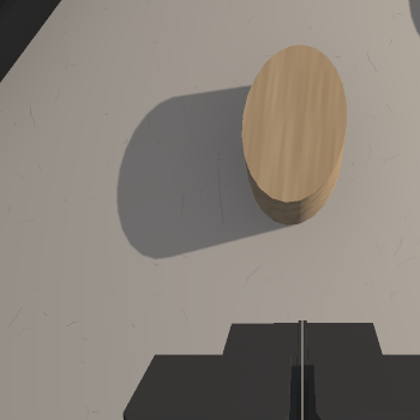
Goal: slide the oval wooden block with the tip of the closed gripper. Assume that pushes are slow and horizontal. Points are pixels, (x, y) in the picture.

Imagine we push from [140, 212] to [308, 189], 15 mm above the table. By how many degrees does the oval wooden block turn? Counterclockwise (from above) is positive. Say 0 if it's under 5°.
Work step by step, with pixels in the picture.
In the picture, it goes mostly right.
The center of mass is at [295, 134].
The push's line passes below the center of mass.
Pushing right, below the center of mass, turns it counterclockwise.
Answer: 45
